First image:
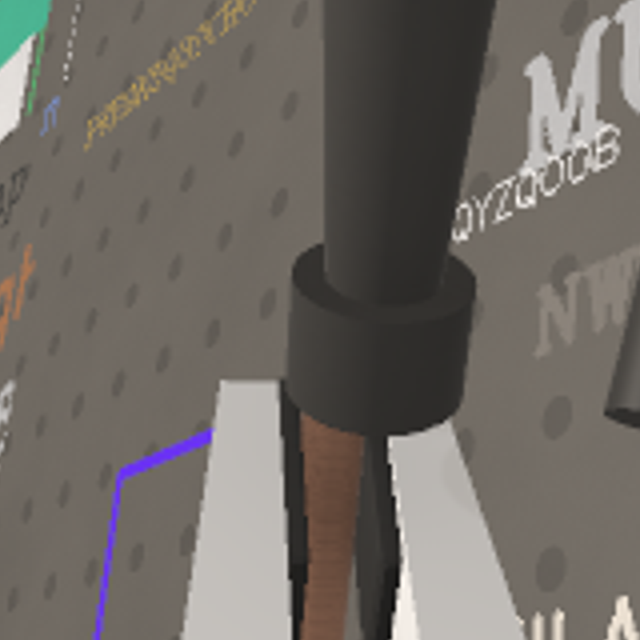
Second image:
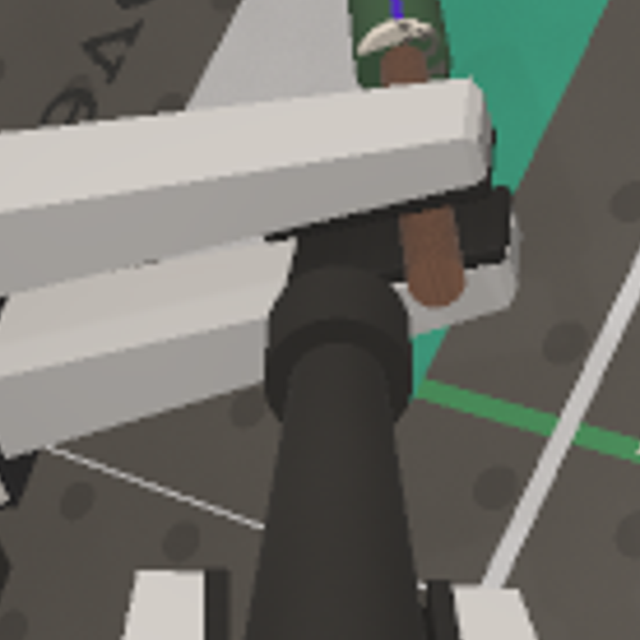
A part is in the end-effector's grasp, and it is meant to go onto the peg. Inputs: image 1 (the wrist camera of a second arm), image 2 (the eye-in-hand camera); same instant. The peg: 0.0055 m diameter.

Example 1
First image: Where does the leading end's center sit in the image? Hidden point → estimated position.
[373, 389]
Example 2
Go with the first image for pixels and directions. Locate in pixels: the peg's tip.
[341, 332]
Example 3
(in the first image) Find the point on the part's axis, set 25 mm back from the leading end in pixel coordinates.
[401, 82]
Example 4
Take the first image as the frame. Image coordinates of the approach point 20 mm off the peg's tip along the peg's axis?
[362, 100]
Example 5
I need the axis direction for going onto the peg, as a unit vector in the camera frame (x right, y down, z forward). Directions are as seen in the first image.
[-0.06, 0.87, 0.48]
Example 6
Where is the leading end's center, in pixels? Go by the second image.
[338, 328]
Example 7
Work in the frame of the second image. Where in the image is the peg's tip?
[436, 282]
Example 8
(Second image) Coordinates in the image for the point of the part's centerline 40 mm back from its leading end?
[335, 591]
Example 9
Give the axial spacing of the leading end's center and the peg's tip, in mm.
0 mm
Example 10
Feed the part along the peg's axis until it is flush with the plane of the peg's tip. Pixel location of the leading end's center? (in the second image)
[338, 325]
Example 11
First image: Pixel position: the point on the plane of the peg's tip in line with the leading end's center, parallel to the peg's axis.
[373, 394]
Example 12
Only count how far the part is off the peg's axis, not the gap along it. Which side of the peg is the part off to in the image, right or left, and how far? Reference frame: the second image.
Left, 10 mm
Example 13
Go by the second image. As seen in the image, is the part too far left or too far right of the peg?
Too far left
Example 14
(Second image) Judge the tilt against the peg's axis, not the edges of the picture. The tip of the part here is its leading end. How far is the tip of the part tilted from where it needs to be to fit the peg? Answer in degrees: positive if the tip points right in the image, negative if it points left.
+2.3°
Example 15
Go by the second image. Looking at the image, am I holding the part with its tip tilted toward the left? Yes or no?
No
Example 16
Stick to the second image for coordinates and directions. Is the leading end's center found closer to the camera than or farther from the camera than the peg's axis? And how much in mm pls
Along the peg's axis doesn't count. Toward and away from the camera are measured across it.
farther, 3 mm
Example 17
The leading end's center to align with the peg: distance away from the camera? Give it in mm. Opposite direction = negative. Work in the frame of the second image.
-3
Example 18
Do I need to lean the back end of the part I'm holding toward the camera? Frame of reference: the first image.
No.
